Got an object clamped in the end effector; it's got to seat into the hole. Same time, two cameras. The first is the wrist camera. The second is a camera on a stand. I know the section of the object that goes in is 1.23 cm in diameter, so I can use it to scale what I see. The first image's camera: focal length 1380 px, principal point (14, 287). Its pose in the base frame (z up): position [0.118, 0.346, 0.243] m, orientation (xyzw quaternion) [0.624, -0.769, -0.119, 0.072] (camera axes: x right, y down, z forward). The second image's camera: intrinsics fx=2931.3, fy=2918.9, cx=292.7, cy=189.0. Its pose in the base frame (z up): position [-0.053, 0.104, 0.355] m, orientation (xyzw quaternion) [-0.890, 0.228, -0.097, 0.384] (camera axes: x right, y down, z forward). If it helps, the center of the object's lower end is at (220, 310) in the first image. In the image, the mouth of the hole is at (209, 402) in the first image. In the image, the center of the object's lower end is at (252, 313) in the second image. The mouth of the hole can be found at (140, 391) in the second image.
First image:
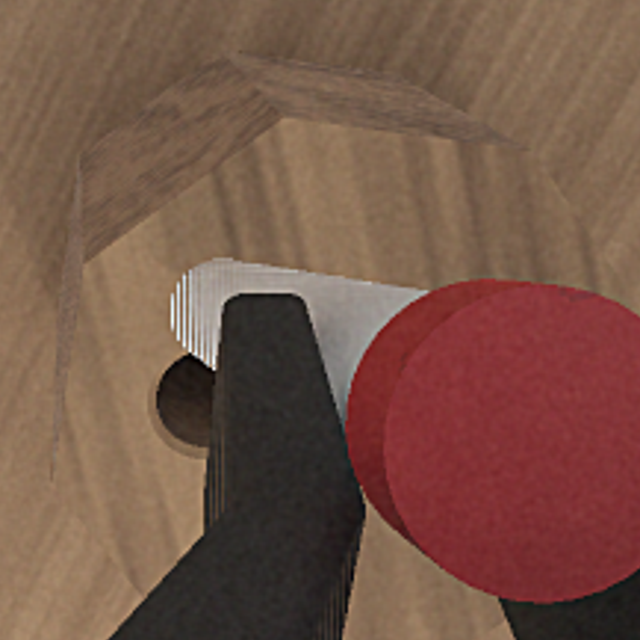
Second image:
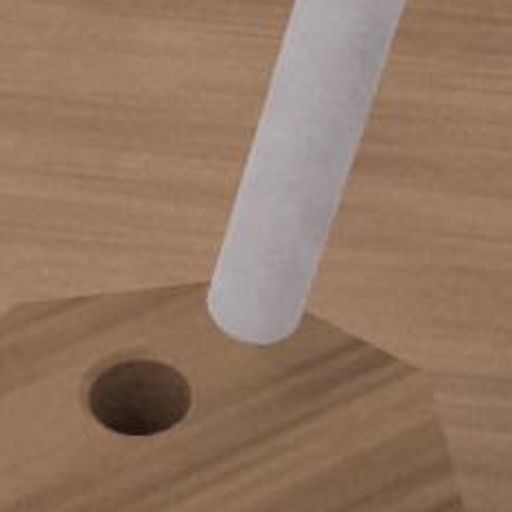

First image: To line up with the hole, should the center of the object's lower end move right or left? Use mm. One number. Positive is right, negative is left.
-4.7
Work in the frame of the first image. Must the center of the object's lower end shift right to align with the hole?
No
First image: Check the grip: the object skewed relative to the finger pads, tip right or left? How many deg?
0°
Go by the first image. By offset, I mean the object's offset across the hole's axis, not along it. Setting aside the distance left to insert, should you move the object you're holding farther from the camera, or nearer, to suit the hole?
Farther
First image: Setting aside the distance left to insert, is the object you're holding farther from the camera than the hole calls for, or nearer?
Nearer
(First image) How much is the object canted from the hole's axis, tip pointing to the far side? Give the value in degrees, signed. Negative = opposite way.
+12
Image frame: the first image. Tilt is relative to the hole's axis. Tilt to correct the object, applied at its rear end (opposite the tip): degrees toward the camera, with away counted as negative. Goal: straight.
-12°
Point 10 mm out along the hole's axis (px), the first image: (216, 431)
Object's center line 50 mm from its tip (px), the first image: (309, 347)
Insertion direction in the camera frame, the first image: [0.04, -0.27, 0.96]
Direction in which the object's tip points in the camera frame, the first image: [0.00, -0.04, 1.00]
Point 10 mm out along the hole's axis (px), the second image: (136, 337)
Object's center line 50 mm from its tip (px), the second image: (345, 16)
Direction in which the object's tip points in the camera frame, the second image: [-0.23, 0.73, 0.65]
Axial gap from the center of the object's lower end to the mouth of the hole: 9.8 mm
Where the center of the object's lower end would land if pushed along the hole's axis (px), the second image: (253, 365)
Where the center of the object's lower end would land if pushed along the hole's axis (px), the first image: (212, 287)
